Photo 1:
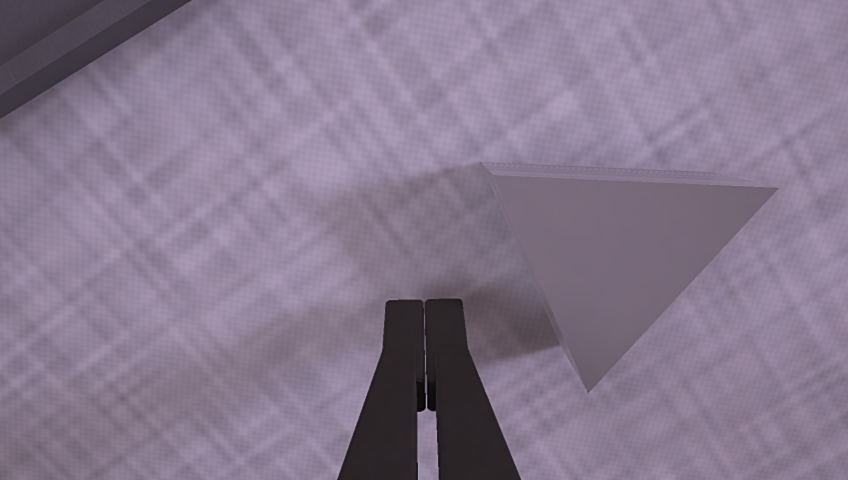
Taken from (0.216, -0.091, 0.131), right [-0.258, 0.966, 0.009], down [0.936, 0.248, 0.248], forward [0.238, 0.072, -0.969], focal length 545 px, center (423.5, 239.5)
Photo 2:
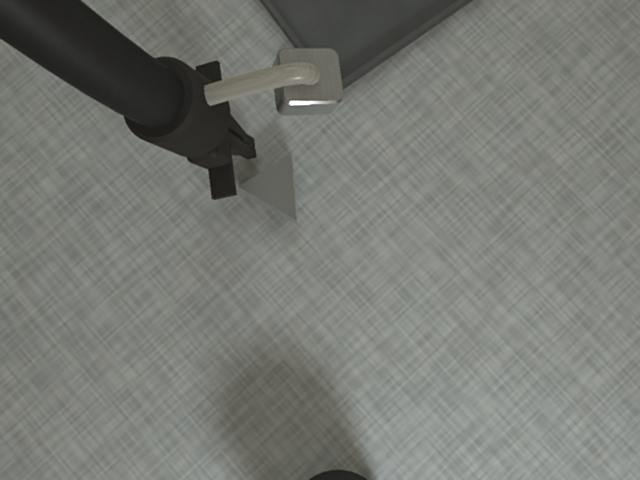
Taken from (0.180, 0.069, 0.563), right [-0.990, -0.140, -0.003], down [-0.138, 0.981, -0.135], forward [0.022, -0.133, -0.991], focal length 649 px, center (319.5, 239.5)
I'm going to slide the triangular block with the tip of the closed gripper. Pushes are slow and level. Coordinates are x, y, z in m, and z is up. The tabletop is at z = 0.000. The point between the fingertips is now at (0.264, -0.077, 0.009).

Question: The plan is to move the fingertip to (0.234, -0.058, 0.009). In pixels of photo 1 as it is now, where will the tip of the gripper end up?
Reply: (536, 215)

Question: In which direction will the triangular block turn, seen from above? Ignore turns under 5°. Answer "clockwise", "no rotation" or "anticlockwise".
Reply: clockwise
